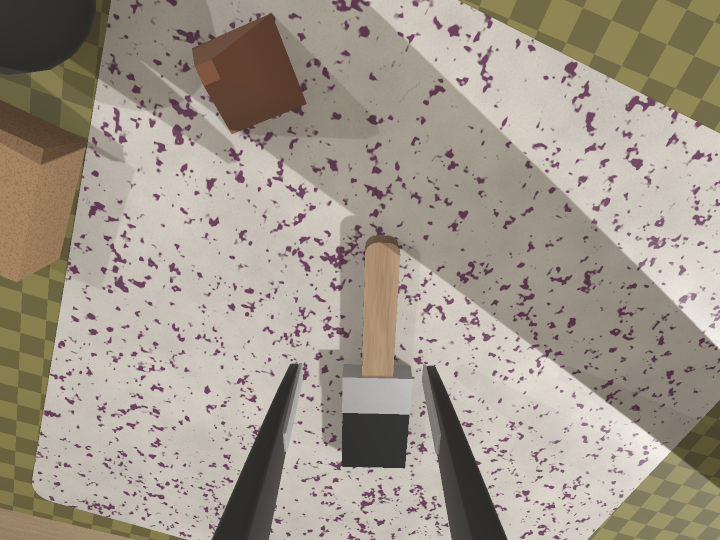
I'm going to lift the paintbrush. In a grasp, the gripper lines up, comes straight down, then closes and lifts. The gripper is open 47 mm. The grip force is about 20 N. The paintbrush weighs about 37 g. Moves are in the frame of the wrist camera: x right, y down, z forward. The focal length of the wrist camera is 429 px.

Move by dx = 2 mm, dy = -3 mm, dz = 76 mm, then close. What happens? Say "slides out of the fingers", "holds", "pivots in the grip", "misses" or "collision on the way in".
holds
